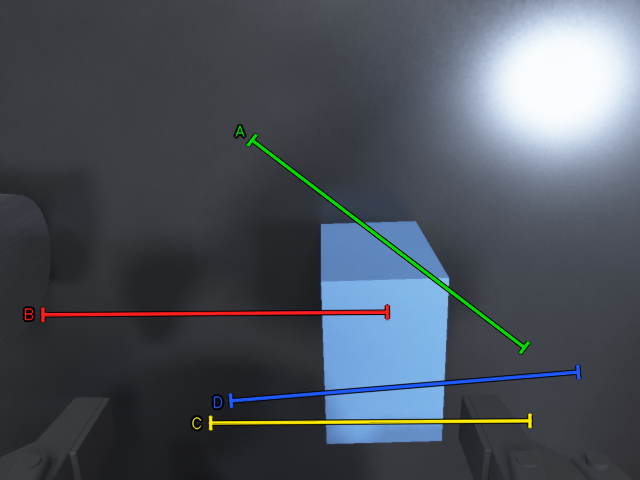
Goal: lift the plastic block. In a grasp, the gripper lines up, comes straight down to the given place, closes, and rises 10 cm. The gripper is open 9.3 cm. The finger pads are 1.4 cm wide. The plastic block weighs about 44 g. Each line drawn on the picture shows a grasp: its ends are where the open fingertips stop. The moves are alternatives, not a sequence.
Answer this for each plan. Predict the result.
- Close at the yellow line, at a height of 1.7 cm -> The fingers miss it, and close on air.
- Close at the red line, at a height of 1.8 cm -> A finger hits the plastic block on the way in.
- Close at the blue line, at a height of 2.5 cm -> It's held firmly, and lifts cleanly.
